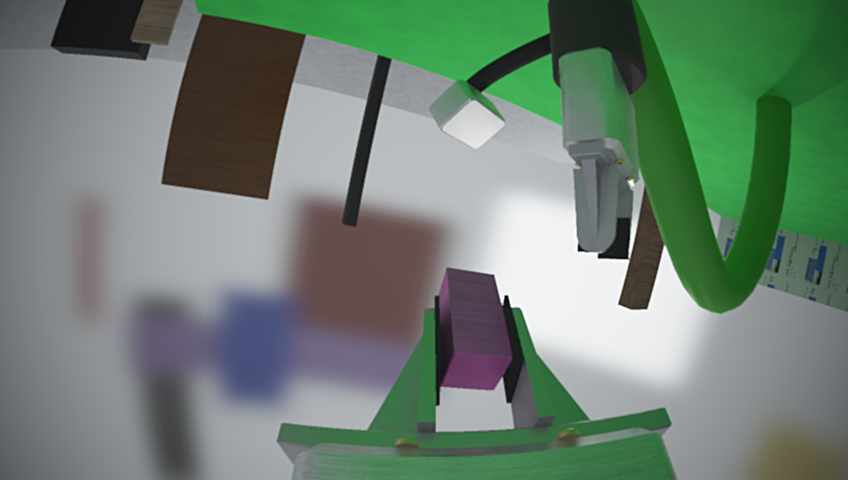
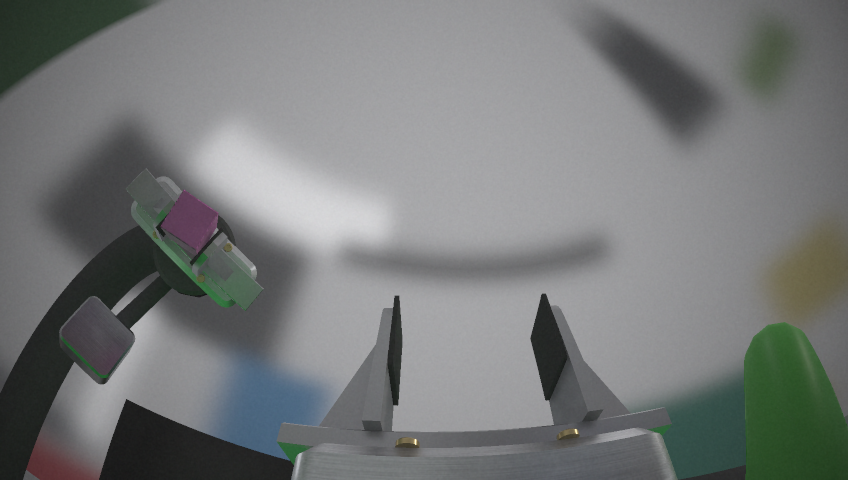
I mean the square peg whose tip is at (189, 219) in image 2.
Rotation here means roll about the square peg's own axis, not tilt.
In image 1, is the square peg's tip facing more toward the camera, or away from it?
away
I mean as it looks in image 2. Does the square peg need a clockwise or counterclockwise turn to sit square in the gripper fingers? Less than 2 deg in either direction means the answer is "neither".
clockwise
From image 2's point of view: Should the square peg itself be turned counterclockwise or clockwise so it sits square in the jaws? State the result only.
clockwise
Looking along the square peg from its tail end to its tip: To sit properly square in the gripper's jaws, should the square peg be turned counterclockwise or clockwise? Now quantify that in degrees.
12.0 deg counterclockwise
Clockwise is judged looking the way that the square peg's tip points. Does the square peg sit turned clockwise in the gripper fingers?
yes
